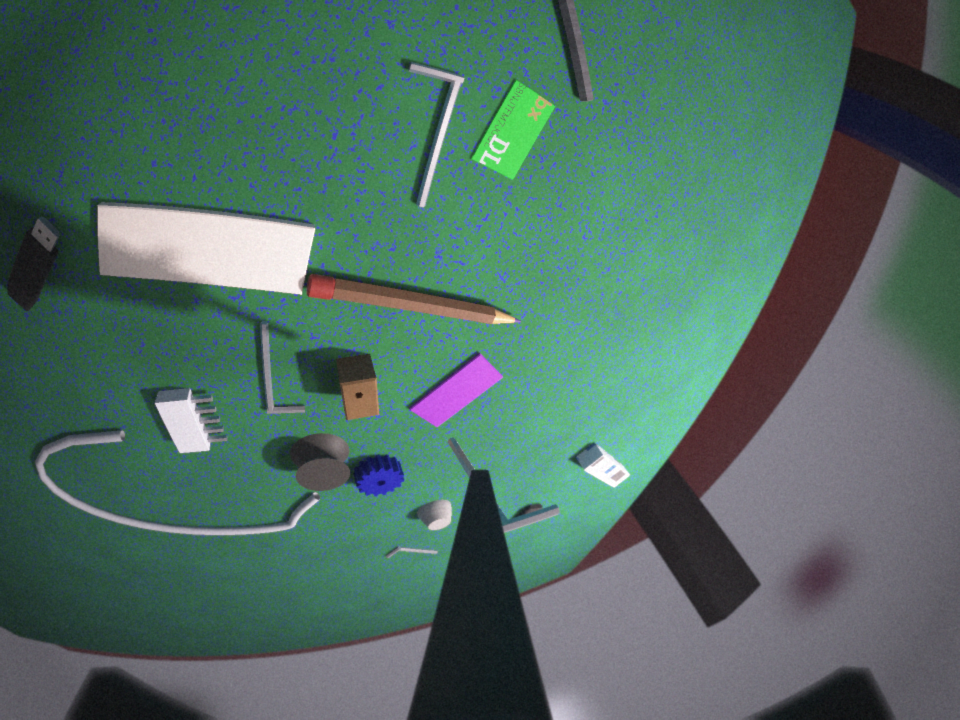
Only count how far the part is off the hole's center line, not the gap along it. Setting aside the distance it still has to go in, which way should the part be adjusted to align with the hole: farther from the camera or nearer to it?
Nearer
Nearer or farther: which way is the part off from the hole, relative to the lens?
Farther
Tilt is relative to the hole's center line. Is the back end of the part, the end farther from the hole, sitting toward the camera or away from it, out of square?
Toward the camera
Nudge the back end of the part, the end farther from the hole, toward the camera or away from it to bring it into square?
Away from it
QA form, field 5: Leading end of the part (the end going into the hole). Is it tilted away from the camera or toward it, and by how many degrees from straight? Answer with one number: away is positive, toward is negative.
18.4°
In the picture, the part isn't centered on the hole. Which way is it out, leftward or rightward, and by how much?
Rightward, 35 mm
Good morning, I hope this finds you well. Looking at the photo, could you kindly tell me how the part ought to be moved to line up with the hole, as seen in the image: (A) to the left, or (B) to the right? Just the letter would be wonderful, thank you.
A
